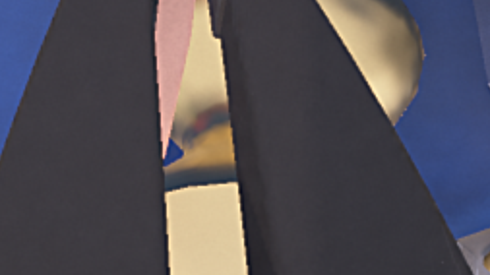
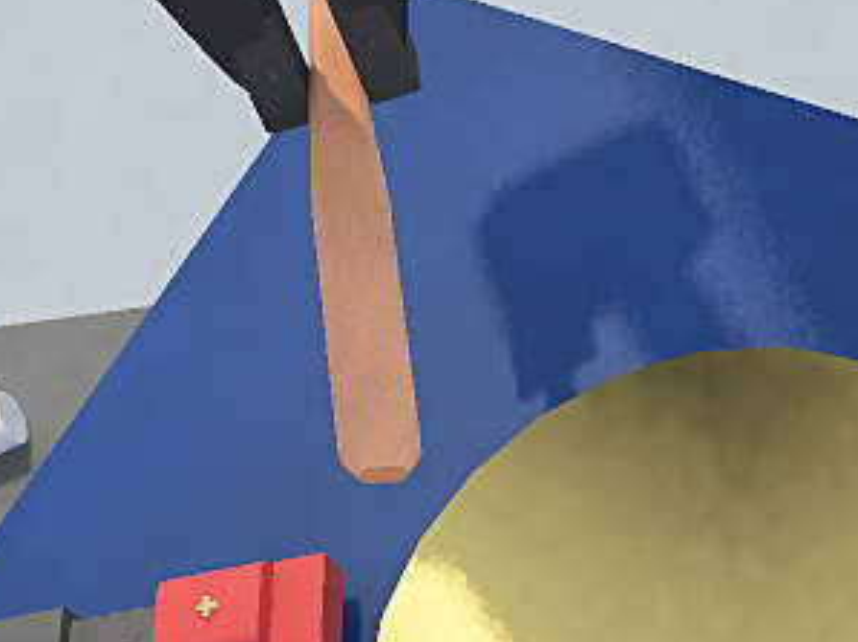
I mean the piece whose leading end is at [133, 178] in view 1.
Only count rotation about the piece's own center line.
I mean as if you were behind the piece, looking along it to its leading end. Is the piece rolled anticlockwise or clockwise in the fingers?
anticlockwise

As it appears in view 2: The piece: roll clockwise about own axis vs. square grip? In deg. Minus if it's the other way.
22

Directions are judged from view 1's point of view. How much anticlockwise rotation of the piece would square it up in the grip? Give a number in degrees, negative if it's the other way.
-22

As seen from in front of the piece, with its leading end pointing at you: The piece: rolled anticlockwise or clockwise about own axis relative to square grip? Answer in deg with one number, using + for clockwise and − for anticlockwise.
22
